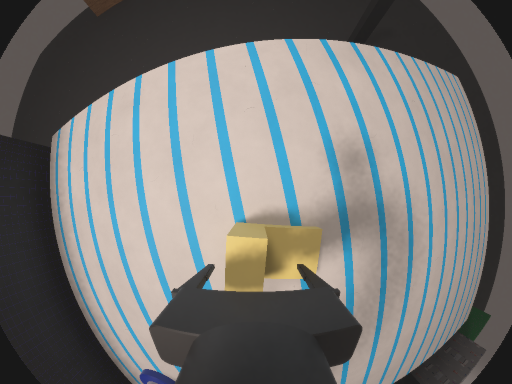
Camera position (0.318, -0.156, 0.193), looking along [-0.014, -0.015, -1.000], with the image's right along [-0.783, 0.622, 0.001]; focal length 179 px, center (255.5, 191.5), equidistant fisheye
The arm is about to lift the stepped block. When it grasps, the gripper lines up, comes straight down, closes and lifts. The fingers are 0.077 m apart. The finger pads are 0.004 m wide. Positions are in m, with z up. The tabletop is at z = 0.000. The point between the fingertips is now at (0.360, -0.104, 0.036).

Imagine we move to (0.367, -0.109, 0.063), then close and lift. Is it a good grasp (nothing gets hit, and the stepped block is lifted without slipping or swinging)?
Yes.
